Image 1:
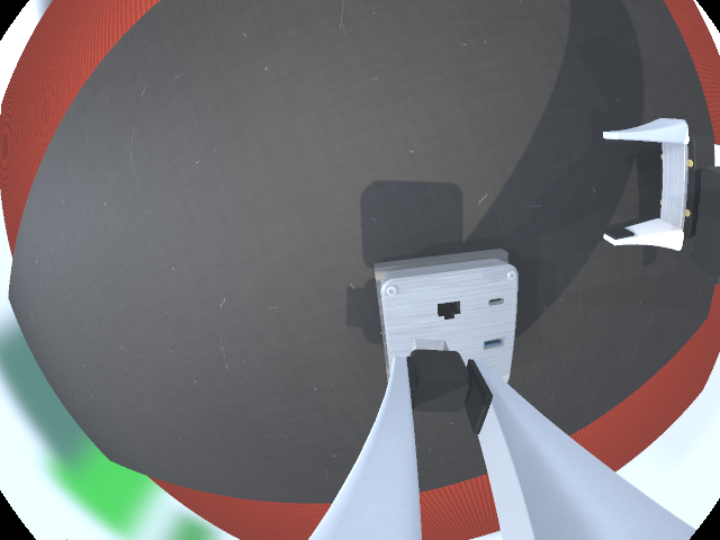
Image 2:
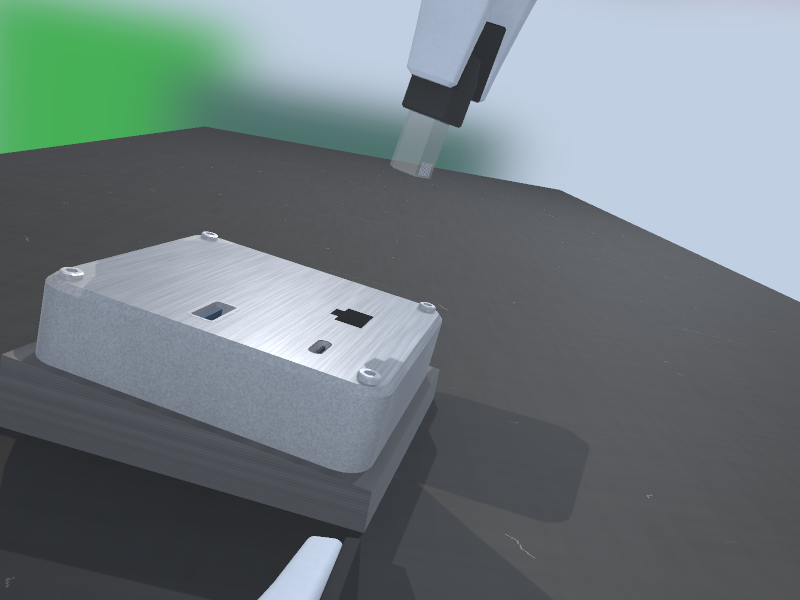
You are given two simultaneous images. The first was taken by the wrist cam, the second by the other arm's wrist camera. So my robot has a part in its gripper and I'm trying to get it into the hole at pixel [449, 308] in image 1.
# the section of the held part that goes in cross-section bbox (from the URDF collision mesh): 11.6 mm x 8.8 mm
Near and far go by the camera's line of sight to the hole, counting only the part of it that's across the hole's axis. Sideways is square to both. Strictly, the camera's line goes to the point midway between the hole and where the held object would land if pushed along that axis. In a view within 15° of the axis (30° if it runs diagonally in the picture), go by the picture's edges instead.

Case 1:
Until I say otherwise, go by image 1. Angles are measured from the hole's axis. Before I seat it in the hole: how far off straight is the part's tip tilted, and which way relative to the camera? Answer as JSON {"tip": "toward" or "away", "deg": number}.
{"tip": "away", "deg": 5}
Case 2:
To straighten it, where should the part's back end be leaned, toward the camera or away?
It should be leaned away from the camera.
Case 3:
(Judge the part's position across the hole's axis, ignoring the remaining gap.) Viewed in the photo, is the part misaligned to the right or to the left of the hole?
Left
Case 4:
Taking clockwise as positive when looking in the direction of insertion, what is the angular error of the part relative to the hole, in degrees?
11°
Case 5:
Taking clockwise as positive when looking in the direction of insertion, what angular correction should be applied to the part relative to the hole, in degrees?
-11°
